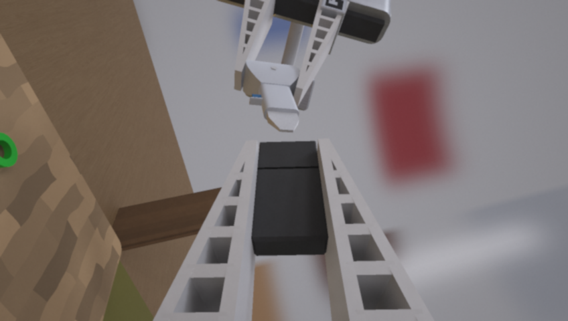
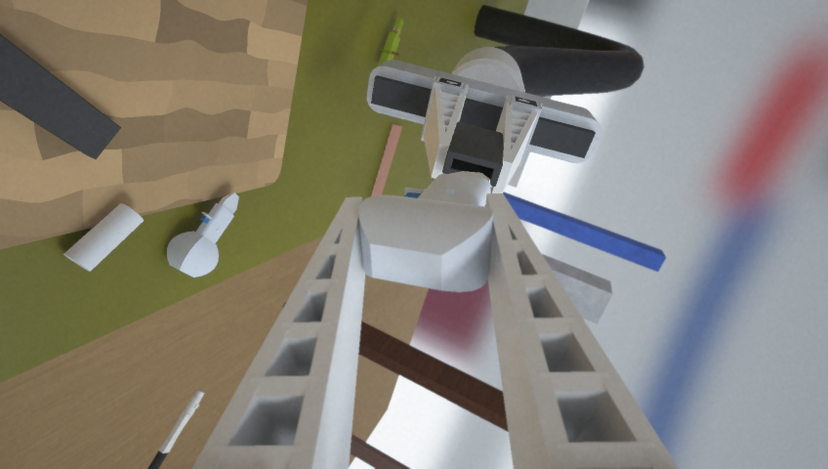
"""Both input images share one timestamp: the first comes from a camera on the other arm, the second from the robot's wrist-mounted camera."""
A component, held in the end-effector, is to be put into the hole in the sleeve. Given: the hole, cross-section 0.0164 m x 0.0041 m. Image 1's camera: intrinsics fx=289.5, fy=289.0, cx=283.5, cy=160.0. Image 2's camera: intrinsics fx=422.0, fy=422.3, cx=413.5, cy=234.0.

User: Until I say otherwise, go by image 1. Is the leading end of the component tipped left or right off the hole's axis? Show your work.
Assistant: Leading end at (286,131)
50 mm back along its center line: (271,81)
If it were straight, that would be at (285,80)
The difference has a component of 14.4 px left
At about 1.66 px/mm, that's 14.4 / 1.66 = 8.7 mm
Its tail end leans asin(8.7 / 50) = 10° that way, so its leading end points right
Answer: Right
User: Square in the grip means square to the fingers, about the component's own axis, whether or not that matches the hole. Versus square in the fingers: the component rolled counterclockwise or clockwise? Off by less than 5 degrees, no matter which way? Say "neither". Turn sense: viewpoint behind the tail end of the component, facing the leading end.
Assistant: neither
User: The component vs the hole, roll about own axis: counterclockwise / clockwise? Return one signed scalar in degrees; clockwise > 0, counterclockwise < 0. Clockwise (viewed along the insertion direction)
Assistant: -14
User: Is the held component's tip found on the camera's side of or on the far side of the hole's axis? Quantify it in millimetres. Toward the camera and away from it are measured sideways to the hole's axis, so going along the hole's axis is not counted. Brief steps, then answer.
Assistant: Image 1: leading end at (286,131), hole at (287,150)
Image 2: leading end at (472,173), hole at (471,168)
Let g be the gap along the axis, d the offset away from image 1's camera, and s the offset to the right in image 1
s ≈ -0.3 mm
In image 1 it looks 9.2 mm out along the axis: 0.66 g - 0.75 d = 9.2
In image 2 it looks 1.7 mm out along the axis: 0.35 g - 0.93 d + 0.11 s = 1.7
Solving: g = 20.7 mm, d = 5.9 mm
Answer: Far side, 5.9 mm
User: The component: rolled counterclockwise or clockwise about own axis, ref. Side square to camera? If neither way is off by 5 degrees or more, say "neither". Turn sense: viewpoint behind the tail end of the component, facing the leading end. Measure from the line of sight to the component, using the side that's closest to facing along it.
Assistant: Counterclockwise
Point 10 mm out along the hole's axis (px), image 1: (287,135)
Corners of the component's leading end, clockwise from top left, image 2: (463,171), (481,172), (481,176), (462,174)
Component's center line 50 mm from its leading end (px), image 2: (427,236)
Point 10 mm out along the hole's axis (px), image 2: (470,178)
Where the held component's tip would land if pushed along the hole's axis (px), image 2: (475,154)
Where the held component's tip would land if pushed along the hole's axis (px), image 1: (287,161)
